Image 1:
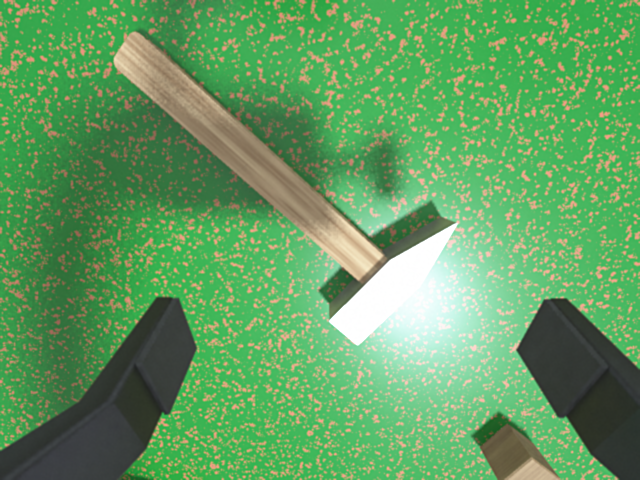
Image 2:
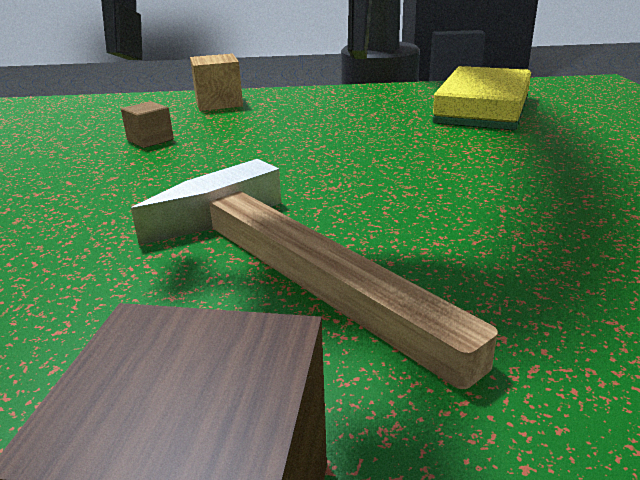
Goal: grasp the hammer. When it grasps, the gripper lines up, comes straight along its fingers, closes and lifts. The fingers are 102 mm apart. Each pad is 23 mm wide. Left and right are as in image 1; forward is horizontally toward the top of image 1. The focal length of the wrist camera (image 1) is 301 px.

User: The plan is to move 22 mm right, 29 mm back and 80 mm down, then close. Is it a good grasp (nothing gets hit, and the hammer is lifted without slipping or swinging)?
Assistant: Yes.

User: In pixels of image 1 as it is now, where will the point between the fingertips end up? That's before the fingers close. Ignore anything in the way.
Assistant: (378, 300)

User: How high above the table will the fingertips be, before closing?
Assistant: 11 mm
